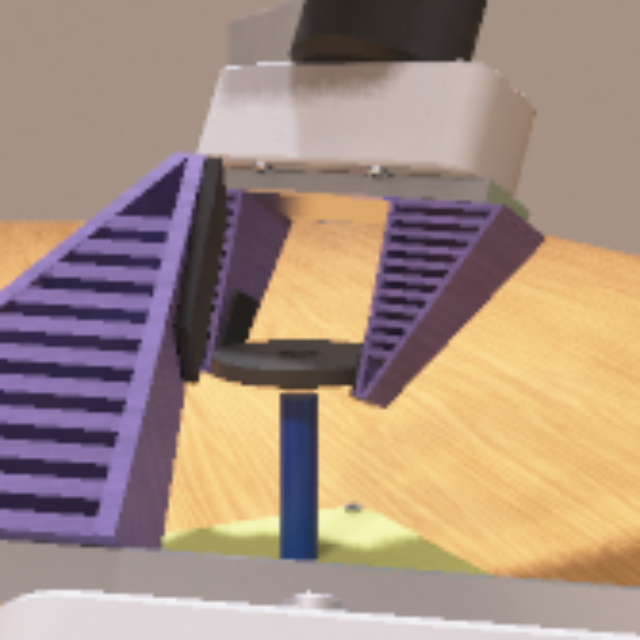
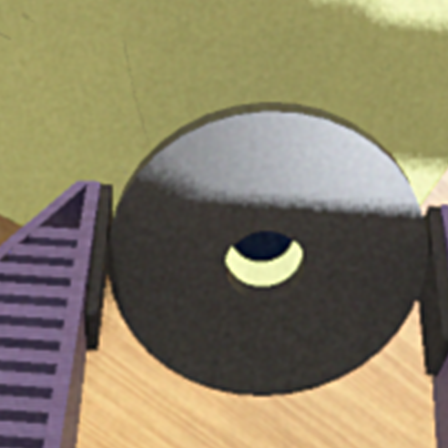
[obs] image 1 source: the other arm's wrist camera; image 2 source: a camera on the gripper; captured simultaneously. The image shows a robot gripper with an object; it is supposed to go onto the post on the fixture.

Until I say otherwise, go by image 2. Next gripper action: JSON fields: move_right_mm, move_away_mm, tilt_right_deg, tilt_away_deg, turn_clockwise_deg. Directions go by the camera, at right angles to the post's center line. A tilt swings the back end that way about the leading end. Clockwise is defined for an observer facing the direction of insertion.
{"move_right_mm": 0.1, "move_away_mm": -0.1, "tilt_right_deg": 0, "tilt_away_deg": 0, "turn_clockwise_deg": 0}
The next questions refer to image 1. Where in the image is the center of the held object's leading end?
(299, 371)
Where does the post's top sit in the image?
(299, 394)
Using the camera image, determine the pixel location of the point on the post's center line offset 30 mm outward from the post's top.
(298, 265)
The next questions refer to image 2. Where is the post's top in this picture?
(262, 233)
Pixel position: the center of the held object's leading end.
(263, 251)
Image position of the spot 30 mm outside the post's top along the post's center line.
(274, 350)
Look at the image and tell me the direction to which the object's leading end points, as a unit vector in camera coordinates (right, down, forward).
[0.07, -0.51, 0.86]
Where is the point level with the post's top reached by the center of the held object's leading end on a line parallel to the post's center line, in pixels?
(261, 233)
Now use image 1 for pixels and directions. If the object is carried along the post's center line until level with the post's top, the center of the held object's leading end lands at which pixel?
(299, 394)
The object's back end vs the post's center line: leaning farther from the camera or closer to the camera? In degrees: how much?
0°
